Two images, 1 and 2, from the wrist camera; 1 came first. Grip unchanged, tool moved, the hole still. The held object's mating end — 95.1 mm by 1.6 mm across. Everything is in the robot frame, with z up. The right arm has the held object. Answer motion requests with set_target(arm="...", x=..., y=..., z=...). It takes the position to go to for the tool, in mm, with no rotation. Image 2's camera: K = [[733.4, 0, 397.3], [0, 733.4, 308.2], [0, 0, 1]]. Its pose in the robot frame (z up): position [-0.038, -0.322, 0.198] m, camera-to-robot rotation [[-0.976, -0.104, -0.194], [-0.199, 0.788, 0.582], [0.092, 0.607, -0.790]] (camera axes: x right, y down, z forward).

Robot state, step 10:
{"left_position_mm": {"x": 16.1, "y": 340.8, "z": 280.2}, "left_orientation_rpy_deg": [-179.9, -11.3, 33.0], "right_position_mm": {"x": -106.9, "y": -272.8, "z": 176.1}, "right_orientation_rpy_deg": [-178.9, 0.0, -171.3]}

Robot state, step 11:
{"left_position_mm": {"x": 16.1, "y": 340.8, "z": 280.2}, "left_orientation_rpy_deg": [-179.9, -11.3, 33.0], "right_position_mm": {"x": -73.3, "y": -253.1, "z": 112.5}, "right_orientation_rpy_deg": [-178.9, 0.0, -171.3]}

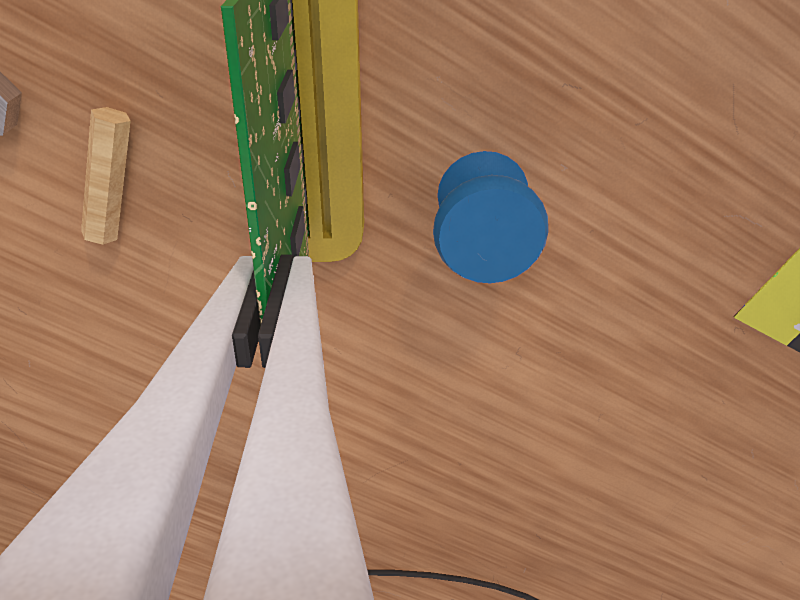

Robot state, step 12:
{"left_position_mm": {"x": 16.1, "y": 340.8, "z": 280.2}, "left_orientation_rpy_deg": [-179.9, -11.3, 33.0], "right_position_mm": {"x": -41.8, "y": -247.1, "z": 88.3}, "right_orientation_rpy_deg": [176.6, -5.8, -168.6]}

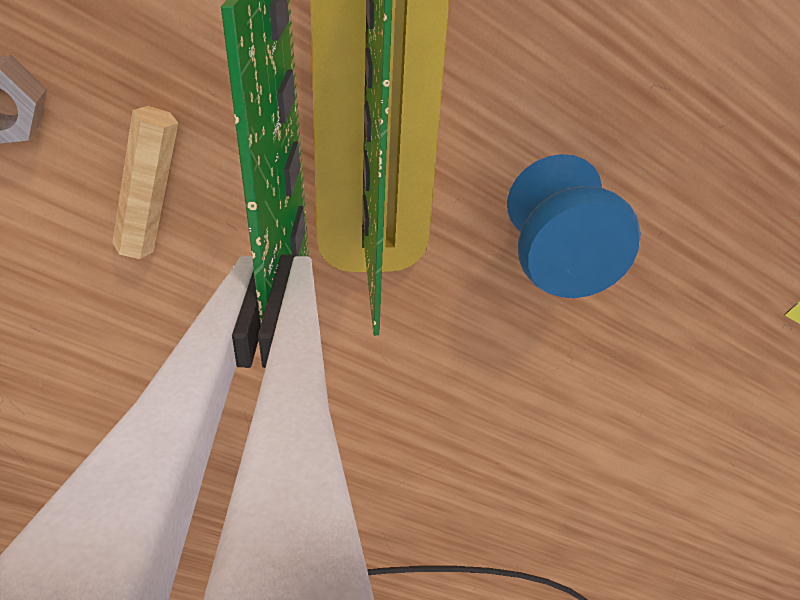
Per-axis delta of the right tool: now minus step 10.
{"x": 65.1, "y": 25.7, "z": -87.8}
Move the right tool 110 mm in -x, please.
set_target(arm="right", x=-151.8, y=-247.1, z=88.3)
